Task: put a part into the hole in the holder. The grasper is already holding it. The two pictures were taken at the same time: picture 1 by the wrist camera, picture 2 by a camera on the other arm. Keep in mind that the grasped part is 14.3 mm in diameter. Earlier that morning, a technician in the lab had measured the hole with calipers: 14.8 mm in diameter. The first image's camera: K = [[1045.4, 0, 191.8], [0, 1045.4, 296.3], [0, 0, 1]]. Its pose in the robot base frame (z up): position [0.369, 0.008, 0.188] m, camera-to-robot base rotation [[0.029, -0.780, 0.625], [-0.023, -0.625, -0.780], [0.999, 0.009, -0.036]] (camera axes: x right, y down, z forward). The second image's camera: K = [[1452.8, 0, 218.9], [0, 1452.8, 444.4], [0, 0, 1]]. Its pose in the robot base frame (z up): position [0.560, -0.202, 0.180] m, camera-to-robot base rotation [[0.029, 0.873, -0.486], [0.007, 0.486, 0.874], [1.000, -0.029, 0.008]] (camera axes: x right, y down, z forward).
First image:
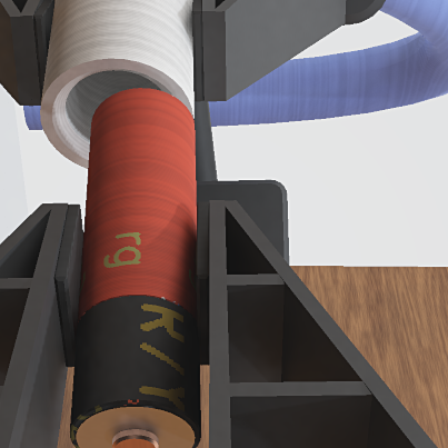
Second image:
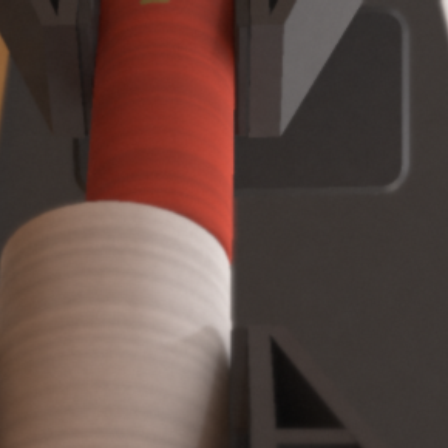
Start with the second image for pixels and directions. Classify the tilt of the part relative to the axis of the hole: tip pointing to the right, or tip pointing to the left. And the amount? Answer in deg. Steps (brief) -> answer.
Tip at x=156, y=258
30 mm back along its center line: x=166, y=27
If it were straight, that would be at x=162, y=27
The difference has a component of 3.9 px to the right
At about 9.51 px/mm, that's 3.9 / 9.51 = 0.4 mm
Its rear end leans asin(0.4 / 30) = 1° that way, so its tip points to the left
So: 1° left

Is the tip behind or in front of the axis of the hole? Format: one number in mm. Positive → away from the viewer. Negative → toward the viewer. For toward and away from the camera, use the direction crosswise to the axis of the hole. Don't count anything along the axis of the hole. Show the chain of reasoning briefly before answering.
Tip at x=156, y=258, hole at x=115, y=273
Gap along the axis ≈ 2.4 mm
Pushed straight in, it lands at x=156, y=278
Its miss has a component of 3.5 px away from the viewer
Scale that way ≈ 6.22 px/mm
Offset = 3.5 / 6.22 = 0.6 mm
So: 0.6
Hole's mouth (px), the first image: x=117, y=119
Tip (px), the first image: x=143, y=126
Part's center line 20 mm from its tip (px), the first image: x=140, y=233
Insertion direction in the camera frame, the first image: [0.00, -0.78, 0.63]
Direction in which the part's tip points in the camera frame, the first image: [-0.01, -0.78, 0.63]
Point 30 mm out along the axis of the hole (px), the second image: x=125, y=38
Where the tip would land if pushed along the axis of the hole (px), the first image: x=143, y=114
